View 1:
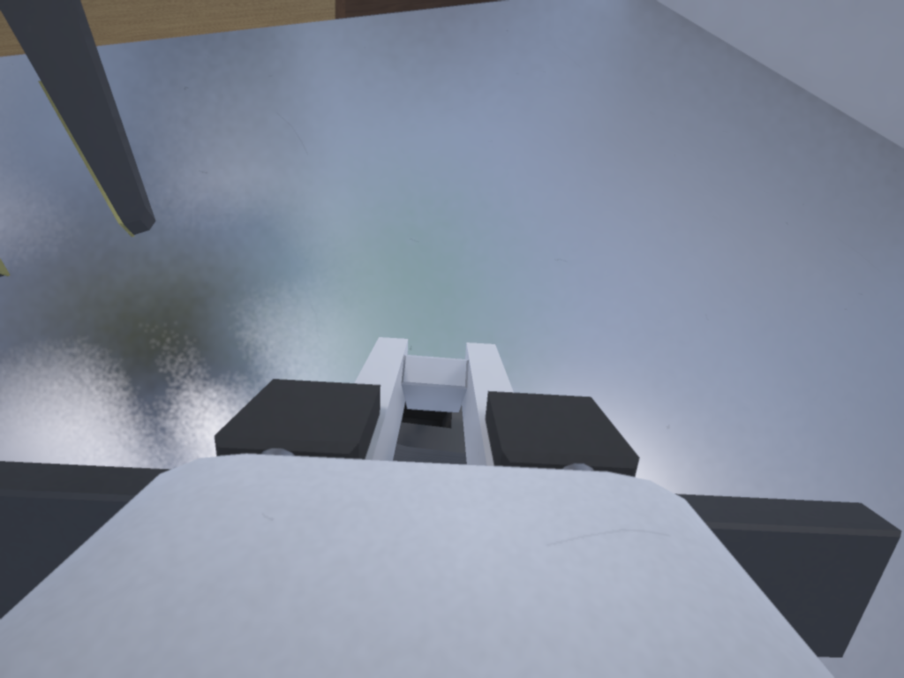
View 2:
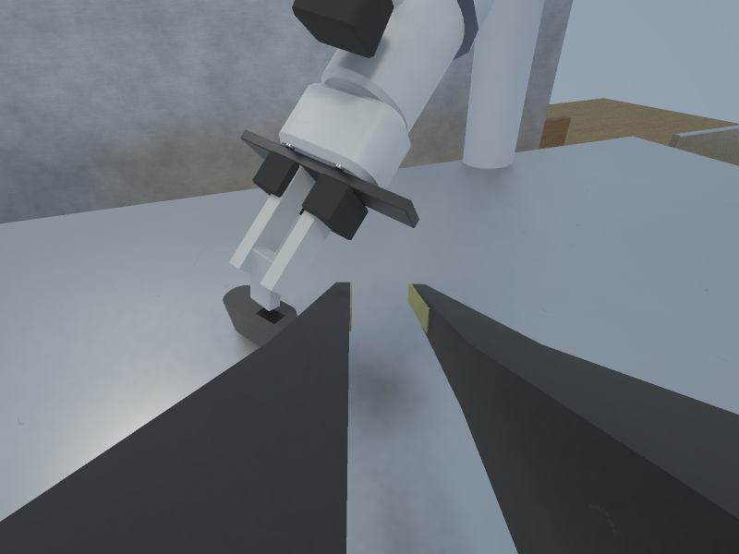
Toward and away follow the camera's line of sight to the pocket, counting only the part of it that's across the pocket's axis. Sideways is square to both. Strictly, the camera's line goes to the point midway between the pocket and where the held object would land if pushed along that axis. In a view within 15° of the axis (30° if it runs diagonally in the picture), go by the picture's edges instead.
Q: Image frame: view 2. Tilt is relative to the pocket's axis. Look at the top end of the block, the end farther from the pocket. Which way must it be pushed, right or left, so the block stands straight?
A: Left

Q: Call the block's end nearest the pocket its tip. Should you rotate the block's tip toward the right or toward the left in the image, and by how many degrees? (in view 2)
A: Toward the right, 16.5°

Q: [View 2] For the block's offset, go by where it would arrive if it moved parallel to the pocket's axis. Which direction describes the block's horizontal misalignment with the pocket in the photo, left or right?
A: Left

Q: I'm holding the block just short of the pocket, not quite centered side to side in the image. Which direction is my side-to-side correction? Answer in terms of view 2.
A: Rightward.

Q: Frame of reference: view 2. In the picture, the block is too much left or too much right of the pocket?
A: Too much left
